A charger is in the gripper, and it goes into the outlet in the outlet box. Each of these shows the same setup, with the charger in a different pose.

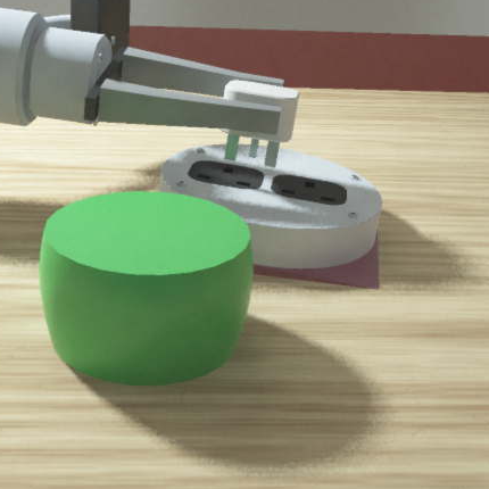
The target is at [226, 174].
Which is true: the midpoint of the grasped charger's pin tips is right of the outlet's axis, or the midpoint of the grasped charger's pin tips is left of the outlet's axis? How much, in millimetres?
12.5 mm right

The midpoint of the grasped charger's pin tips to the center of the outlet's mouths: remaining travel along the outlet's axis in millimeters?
11.5 mm

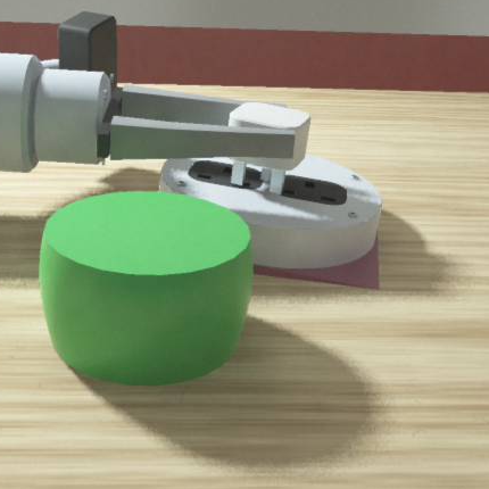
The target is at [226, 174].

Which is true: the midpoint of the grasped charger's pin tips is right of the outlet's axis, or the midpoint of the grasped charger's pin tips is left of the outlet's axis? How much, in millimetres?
20.1 mm right

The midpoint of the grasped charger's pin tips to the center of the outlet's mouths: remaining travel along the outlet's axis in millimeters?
1.1 mm

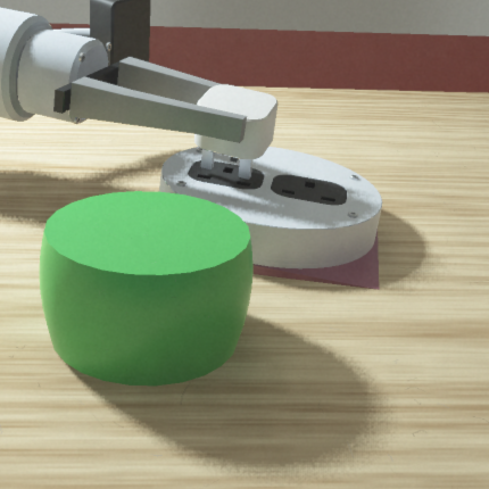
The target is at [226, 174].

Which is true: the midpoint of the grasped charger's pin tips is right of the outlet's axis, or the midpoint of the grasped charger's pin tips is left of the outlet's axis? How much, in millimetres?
1.8 mm right

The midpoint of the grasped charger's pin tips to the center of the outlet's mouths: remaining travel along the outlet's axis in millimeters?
4.9 mm

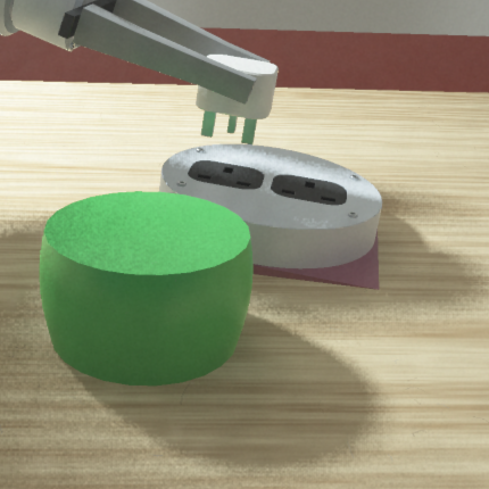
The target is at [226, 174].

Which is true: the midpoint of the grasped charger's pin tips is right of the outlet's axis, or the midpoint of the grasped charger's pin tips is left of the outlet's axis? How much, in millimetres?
1.6 mm left

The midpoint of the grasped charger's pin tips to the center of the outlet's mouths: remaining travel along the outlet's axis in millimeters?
25.1 mm

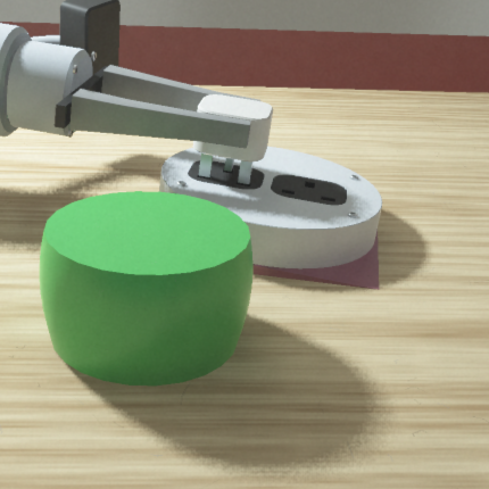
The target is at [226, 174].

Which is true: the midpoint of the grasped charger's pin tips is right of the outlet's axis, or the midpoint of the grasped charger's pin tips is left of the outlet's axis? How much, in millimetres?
0.0 mm

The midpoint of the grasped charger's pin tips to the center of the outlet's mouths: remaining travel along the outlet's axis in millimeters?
0.4 mm

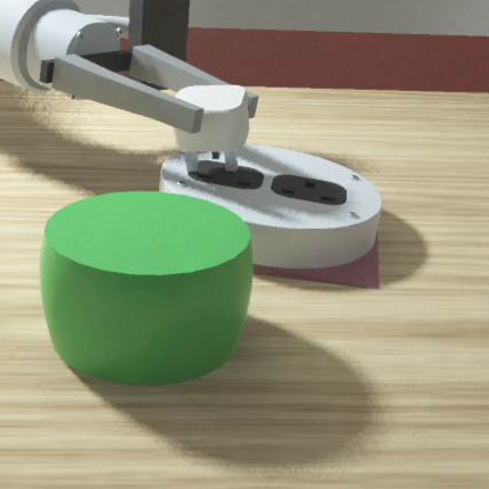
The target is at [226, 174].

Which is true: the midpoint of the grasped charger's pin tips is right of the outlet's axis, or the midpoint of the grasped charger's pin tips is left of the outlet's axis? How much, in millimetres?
7.4 mm left

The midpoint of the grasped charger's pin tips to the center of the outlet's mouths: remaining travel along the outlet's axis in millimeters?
4.3 mm
